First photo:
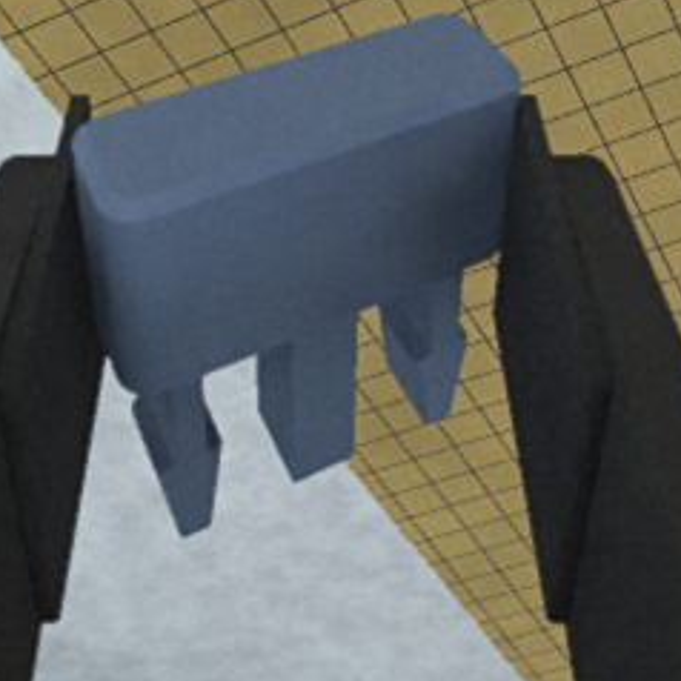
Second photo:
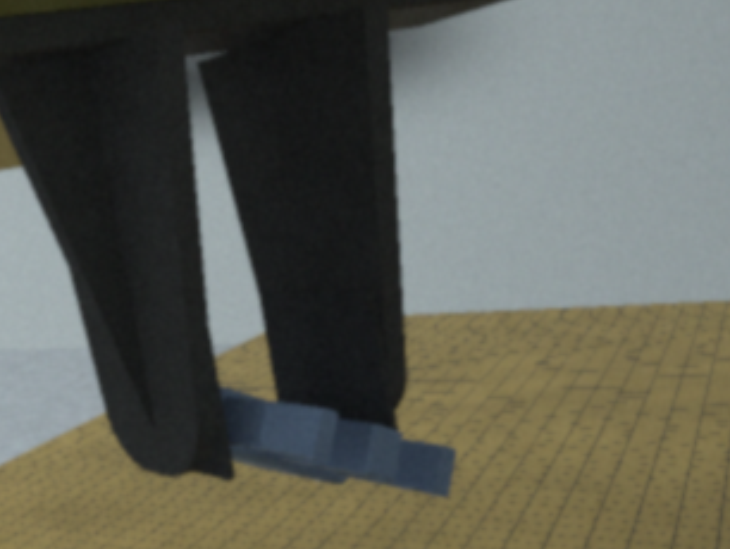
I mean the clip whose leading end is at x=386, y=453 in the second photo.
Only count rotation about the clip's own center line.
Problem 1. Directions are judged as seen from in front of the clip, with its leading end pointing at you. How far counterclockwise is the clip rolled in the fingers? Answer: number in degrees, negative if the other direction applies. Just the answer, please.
-25.6
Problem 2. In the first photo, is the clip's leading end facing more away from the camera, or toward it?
away
